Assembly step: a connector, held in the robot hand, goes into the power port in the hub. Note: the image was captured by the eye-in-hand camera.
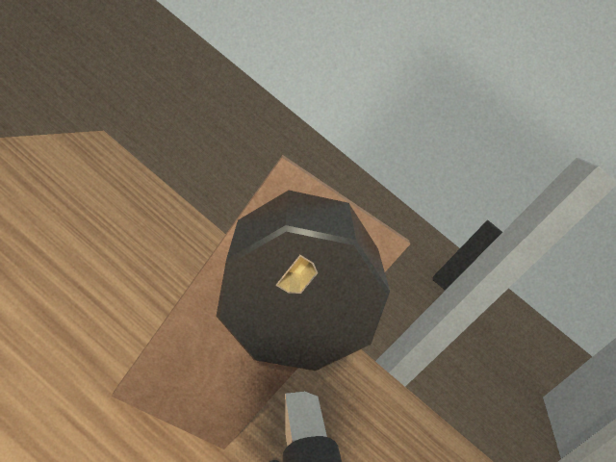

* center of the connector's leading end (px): [301, 412]
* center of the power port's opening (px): [298, 276]
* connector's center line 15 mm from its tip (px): [308, 453]
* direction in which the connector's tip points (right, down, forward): [-0.15, -0.46, 0.87]
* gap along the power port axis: 0.0814 m
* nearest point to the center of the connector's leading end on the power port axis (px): [295, 415]
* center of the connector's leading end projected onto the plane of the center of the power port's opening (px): [302, 274]
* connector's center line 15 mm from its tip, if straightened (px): [300, 453]
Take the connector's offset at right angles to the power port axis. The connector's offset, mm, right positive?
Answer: 1.9 mm
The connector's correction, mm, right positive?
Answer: -1.9 mm
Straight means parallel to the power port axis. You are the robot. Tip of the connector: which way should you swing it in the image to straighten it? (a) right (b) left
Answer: a
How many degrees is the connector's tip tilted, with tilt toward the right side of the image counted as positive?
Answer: -9°
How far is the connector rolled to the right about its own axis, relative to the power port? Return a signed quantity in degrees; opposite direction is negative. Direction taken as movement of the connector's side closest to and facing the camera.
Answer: -35
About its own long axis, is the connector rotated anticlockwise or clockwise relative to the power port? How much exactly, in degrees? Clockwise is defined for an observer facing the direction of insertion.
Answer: anticlockwise, 35°
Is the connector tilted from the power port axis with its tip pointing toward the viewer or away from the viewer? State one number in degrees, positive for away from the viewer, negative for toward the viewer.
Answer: -1
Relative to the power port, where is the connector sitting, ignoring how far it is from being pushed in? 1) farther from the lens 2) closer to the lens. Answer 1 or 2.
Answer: 2
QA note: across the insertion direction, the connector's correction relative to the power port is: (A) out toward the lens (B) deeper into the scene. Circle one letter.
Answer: B
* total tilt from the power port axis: 9°
